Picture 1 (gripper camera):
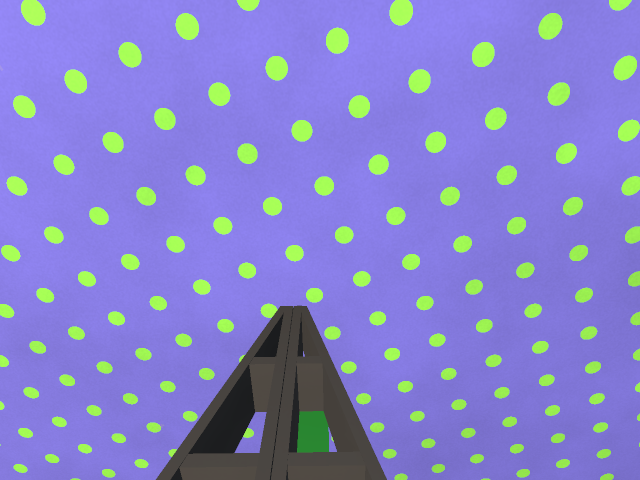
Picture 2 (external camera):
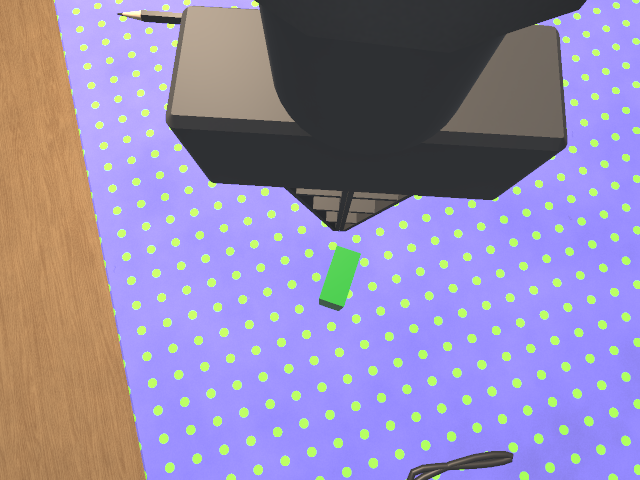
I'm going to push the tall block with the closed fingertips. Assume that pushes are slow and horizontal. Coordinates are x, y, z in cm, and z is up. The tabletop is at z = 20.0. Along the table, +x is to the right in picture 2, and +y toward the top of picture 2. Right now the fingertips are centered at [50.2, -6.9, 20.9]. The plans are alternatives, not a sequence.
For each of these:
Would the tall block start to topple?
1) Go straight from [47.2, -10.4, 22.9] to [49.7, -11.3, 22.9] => Yes
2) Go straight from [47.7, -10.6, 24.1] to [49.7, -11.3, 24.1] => Yes
